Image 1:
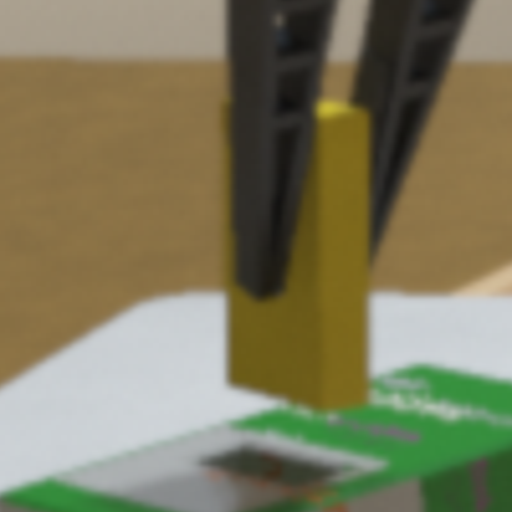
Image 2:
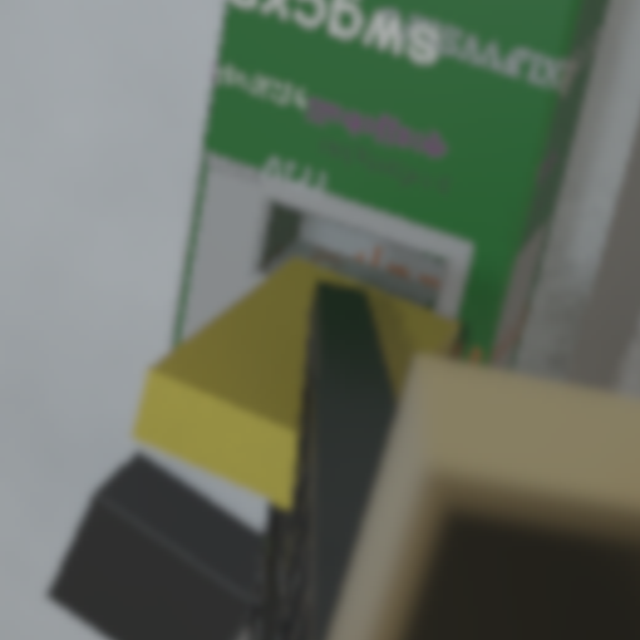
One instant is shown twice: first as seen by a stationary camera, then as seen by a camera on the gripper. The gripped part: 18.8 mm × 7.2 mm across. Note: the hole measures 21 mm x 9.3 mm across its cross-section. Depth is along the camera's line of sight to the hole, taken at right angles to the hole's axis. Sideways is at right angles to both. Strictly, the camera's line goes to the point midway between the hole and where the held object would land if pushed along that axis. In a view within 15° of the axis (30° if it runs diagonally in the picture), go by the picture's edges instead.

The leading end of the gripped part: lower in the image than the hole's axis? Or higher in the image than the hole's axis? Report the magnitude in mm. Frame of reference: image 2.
5 mm lower
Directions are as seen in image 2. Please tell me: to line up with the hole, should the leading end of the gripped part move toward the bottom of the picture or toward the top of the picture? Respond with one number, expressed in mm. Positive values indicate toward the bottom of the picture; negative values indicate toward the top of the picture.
-5
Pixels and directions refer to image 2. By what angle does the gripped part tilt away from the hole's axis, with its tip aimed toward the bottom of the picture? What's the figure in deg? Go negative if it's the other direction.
1
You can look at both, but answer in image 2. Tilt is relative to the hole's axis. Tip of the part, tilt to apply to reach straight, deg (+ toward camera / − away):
5°
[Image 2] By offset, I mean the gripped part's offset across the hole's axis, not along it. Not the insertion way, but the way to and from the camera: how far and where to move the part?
3 mm farther from the camera
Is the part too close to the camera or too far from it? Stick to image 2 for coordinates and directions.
Too close
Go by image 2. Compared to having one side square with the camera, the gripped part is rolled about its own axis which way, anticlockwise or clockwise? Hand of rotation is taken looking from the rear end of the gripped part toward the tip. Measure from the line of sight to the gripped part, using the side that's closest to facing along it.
anticlockwise
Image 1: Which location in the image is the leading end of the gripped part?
(297, 395)
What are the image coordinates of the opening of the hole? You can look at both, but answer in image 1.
(269, 462)
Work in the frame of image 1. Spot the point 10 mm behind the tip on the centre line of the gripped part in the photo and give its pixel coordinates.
(296, 313)
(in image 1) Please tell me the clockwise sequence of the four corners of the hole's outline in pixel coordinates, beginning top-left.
(184, 458), (243, 440), (356, 467), (296, 486)
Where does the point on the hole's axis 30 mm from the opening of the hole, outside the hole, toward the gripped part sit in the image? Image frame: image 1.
(246, 222)
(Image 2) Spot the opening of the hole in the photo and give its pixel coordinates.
(346, 270)
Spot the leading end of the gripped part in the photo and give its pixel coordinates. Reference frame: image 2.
(367, 319)
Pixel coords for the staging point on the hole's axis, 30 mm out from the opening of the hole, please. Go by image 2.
(228, 382)
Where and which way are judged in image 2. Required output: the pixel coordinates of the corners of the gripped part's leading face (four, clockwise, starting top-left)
(294, 255), (459, 322), (439, 382), (277, 315)
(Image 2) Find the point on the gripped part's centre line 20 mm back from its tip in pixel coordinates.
(297, 385)
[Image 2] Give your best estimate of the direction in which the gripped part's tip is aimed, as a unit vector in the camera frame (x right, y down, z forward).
[0.37, -0.30, 0.88]
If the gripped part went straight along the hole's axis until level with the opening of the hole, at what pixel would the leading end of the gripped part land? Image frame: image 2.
(398, 286)
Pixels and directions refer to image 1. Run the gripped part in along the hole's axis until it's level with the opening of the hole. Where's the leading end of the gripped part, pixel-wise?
(304, 470)
